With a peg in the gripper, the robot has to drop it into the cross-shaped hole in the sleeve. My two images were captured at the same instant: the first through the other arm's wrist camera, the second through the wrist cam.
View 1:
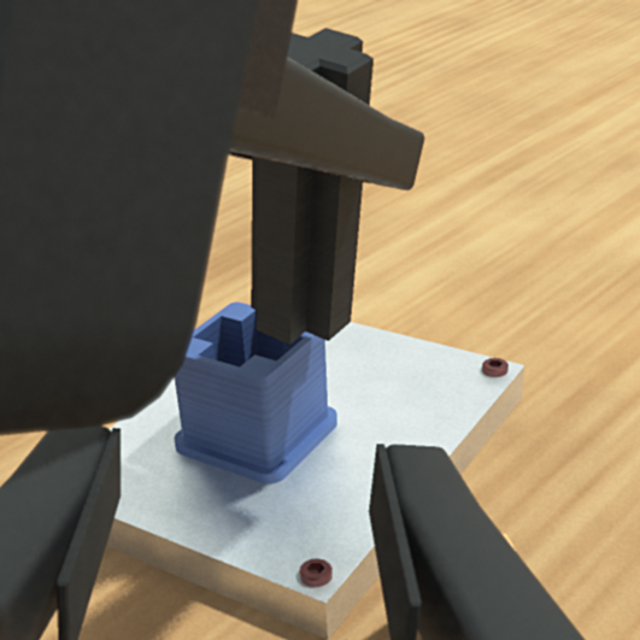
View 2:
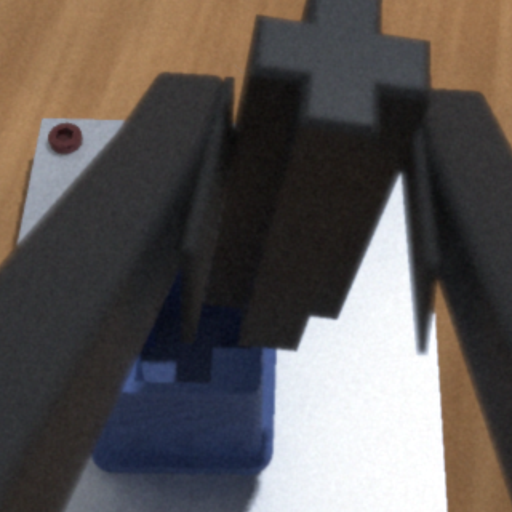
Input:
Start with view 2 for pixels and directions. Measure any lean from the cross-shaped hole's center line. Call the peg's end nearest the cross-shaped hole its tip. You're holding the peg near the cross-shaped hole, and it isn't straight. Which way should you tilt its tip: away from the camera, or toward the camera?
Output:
toward
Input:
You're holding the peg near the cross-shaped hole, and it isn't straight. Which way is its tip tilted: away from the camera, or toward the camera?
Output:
away
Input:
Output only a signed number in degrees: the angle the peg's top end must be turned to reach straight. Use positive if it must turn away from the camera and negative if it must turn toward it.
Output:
3
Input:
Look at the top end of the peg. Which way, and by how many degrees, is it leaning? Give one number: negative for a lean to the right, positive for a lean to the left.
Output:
-7°
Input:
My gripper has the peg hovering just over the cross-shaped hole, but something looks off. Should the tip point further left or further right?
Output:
Further right.
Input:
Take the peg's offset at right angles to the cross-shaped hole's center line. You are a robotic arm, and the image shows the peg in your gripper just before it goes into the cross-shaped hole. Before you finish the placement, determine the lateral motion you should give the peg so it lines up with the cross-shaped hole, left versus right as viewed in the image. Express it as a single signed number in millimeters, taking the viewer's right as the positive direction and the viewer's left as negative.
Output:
-13.9 mm
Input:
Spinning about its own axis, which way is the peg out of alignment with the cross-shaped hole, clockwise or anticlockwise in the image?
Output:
It's out clockwise.
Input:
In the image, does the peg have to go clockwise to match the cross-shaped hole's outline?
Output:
No.
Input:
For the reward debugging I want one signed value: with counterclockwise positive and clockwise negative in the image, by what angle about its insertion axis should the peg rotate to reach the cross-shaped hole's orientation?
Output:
2°
